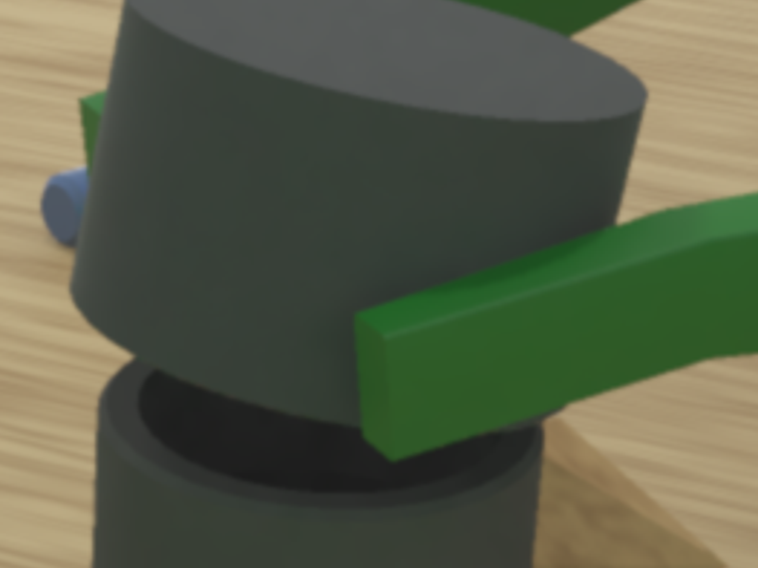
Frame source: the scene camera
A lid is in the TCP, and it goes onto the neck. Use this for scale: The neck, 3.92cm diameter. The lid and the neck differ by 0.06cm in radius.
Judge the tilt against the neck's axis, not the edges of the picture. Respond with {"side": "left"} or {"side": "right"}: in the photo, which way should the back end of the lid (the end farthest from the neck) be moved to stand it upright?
{"side": "left"}

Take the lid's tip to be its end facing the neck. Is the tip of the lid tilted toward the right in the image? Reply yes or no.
no

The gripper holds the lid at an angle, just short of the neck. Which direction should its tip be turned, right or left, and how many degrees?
Right, 8 degrees

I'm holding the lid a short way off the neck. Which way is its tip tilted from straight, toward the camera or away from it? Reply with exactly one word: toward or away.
toward
